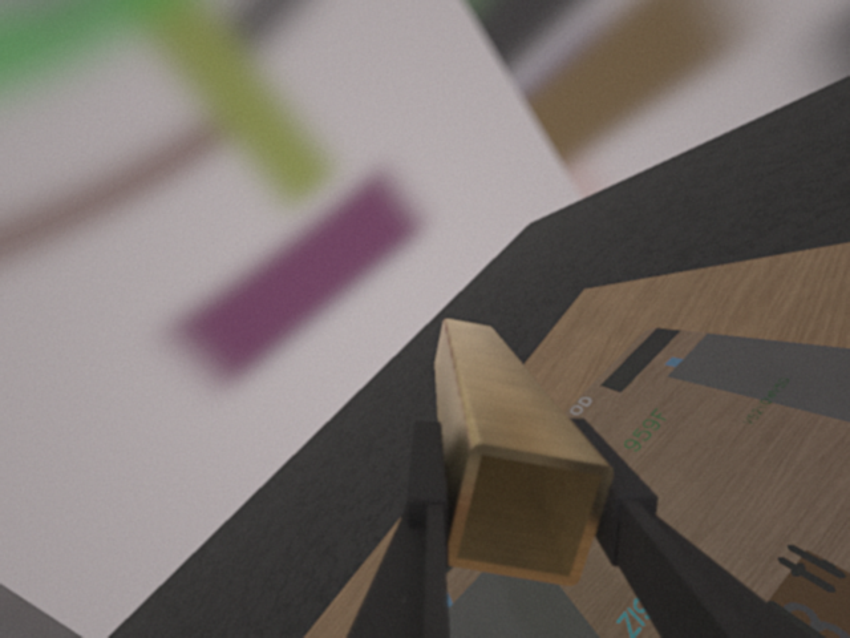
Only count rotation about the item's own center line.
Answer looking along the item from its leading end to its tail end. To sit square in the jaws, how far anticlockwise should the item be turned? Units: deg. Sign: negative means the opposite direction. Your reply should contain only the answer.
-12
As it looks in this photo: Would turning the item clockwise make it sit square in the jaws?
no
